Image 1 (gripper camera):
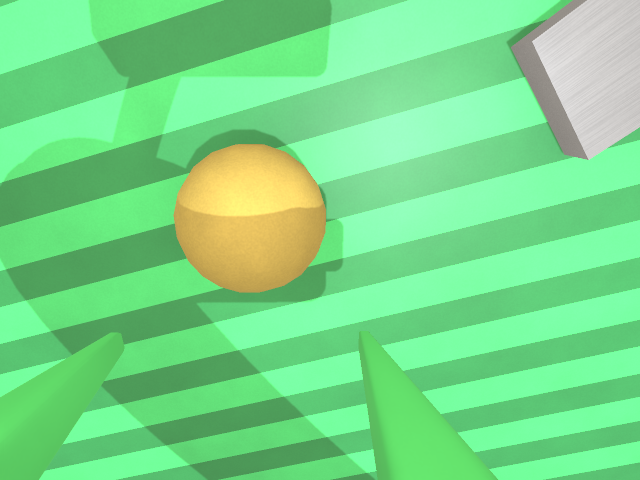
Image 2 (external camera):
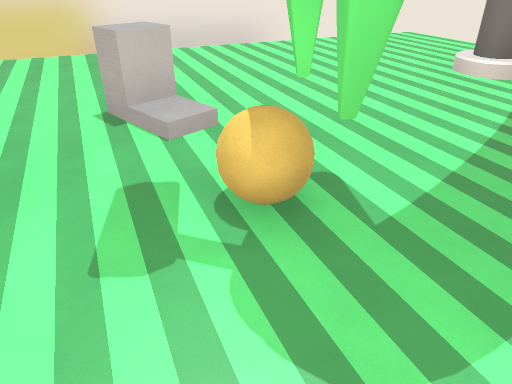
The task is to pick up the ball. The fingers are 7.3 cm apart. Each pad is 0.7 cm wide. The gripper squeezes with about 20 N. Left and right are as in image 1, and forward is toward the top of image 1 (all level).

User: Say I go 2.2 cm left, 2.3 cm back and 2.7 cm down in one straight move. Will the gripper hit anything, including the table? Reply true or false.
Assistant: false
